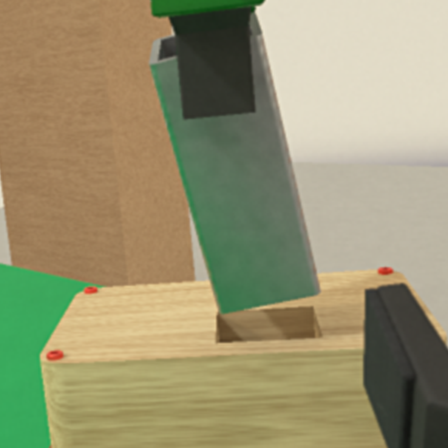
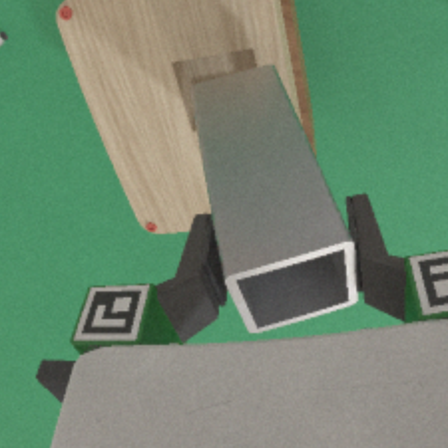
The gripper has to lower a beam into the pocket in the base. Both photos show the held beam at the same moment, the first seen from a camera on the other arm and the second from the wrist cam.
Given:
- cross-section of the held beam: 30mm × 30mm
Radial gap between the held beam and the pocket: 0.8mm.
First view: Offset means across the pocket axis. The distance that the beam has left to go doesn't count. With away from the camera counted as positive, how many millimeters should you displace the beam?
9 mm

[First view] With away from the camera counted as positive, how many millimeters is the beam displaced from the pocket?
-9 mm

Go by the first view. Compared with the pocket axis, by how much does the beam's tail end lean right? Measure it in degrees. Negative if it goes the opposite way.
-8

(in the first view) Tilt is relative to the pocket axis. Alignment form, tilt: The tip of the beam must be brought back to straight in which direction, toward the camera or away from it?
The tip must be brought back 13° toward the camera.

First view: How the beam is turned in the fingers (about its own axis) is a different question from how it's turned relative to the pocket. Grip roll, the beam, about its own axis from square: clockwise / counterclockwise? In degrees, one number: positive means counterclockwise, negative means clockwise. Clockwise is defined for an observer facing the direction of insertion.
-1
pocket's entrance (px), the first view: [266, 323]
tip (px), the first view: [265, 280]
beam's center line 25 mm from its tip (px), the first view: [247, 207]
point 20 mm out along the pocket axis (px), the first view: [261, 263]
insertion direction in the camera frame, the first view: [0.11, 0.98, 0.18]
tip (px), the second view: [240, 108]
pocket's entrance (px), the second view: [220, 92]
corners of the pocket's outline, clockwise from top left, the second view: [171, 62], [253, 48], [268, 120], [192, 132]
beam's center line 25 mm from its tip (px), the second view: [254, 154]
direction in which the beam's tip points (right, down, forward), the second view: [-0.24, -0.63, 0.74]
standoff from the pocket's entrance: 17 mm
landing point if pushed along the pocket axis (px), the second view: [244, 87]
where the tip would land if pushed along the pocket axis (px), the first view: [269, 333]
